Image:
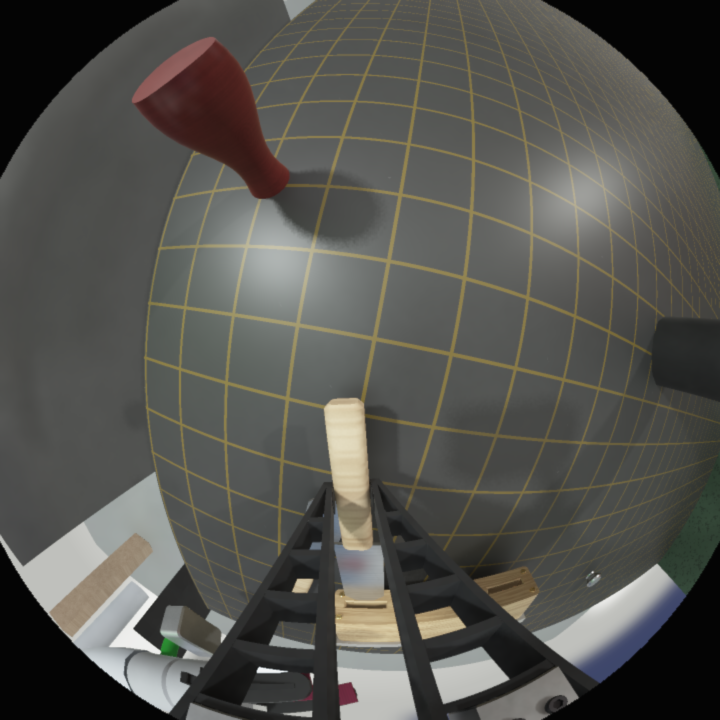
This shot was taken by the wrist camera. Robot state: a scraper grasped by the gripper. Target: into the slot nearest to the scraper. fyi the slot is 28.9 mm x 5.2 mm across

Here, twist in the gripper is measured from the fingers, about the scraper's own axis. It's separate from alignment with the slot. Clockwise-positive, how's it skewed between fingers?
+8.5°

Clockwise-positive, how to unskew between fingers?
-8.5°
